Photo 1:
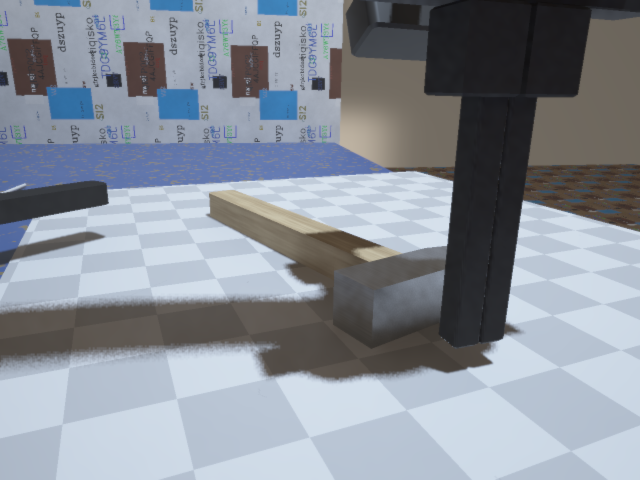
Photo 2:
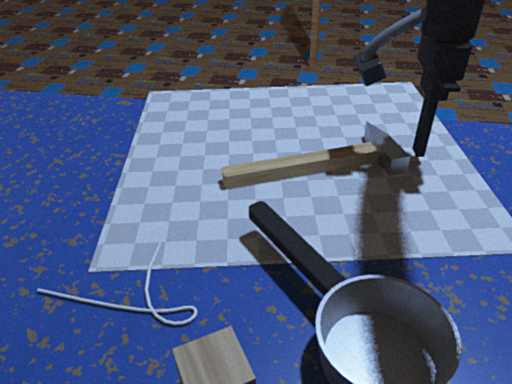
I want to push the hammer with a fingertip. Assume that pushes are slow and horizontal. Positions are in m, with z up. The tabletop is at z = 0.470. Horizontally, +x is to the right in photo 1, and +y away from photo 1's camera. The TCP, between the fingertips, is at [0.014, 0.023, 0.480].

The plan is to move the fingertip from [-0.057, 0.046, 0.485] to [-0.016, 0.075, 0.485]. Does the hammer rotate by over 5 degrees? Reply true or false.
false
